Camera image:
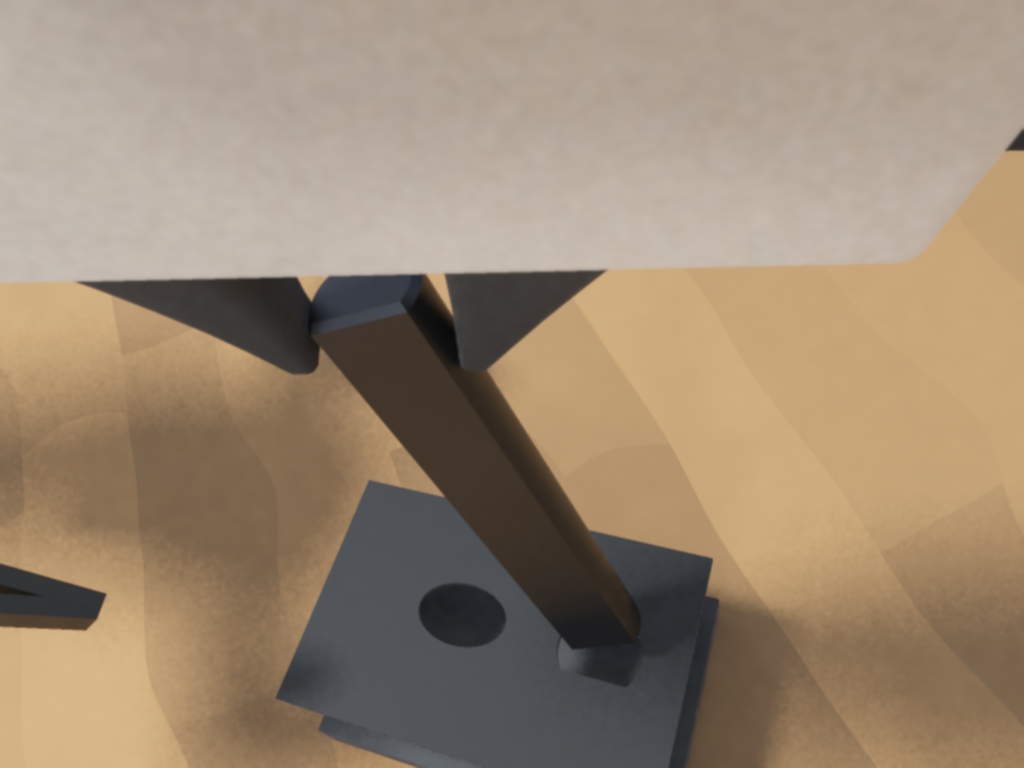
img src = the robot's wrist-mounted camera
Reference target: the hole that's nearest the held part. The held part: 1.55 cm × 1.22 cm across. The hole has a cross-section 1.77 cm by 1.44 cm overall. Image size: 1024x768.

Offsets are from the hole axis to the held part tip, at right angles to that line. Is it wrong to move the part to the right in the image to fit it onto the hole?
Yes
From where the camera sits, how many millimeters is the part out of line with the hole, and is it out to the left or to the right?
2.5 mm, to the right
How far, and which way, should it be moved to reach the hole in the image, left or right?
2.5 mm left
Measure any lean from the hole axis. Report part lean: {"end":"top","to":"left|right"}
{"end":"top","to":"left"}
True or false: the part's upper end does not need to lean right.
false
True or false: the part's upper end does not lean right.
true
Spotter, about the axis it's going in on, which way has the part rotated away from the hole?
Counterclockwise
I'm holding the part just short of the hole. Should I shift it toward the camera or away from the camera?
I should shift it toward the camera.
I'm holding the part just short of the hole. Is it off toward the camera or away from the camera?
It's off away from the camera.
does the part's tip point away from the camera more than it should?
no
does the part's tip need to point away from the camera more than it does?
yes
